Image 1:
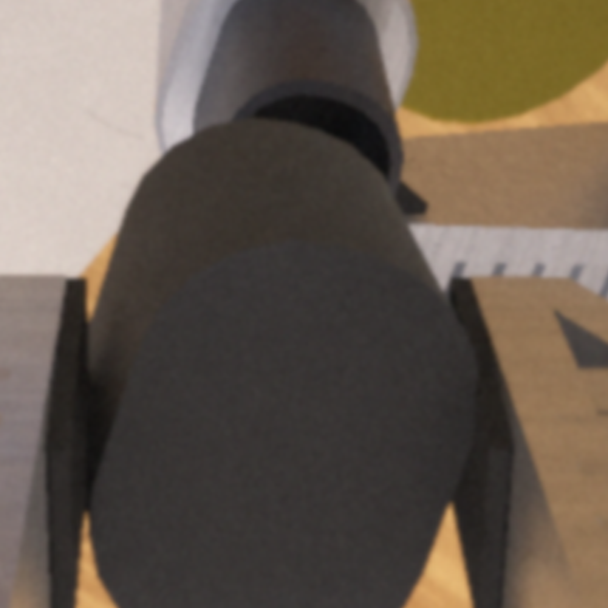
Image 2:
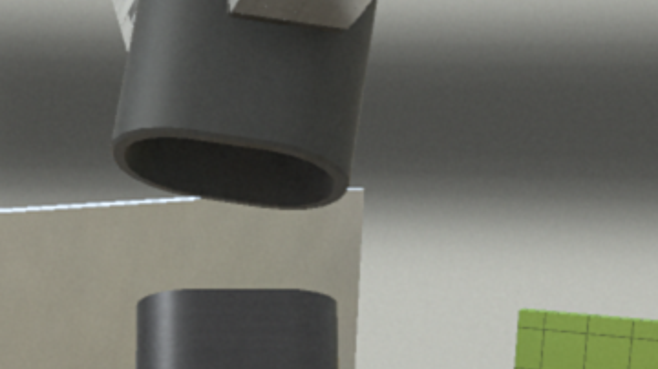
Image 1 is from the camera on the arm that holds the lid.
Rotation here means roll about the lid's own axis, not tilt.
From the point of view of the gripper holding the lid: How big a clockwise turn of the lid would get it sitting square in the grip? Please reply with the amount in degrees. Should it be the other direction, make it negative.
-17
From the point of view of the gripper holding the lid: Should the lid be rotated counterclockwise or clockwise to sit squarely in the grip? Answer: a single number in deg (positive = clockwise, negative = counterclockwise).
-17
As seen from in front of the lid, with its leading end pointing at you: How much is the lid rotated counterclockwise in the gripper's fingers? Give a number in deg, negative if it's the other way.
17
